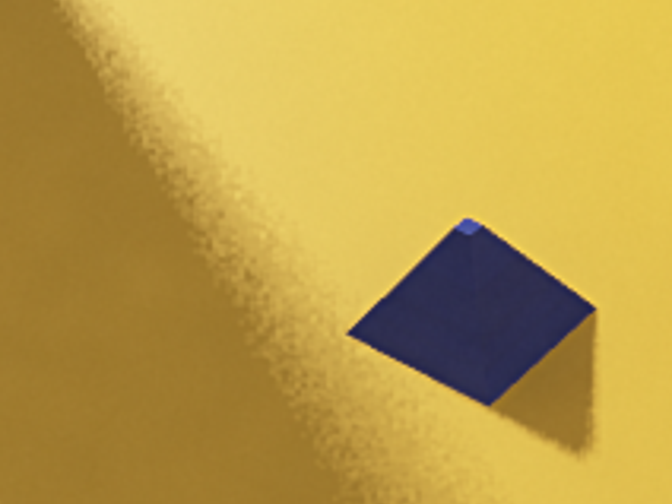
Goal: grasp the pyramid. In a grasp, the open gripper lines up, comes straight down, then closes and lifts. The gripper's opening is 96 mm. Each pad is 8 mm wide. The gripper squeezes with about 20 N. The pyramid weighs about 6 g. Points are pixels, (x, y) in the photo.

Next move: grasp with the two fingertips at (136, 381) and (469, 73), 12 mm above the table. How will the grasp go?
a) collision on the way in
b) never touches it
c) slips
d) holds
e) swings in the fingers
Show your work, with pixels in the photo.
Way in: clear.
Between the pads: nothing. They close 18 mm to the side of it.
Answer: b
